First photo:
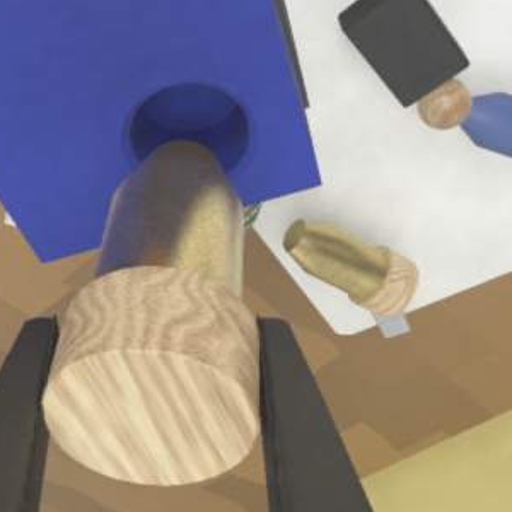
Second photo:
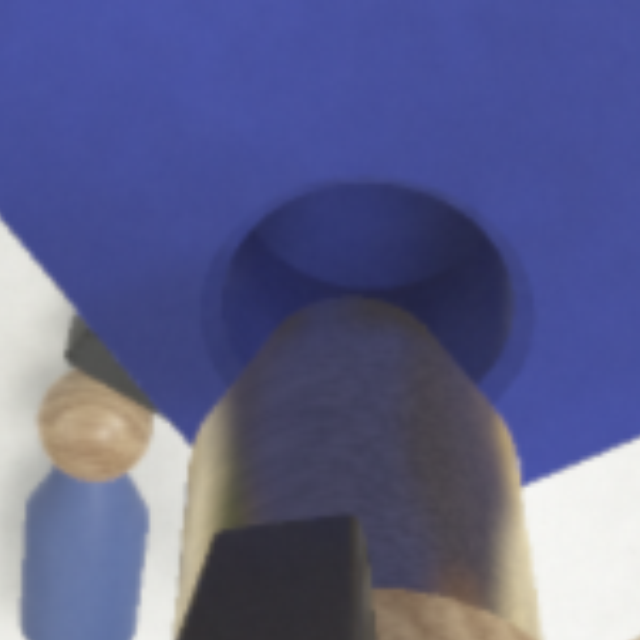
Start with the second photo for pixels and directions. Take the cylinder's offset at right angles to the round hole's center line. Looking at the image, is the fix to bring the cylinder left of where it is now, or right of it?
The fix is to bring it right.
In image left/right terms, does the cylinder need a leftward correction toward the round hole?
No
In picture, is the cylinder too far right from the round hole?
No
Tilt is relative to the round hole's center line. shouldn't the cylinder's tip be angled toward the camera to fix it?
yes
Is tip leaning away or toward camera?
away
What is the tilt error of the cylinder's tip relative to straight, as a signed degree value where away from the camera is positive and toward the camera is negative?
+5°
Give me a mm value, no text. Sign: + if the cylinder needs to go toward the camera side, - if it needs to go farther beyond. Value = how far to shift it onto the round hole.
-1
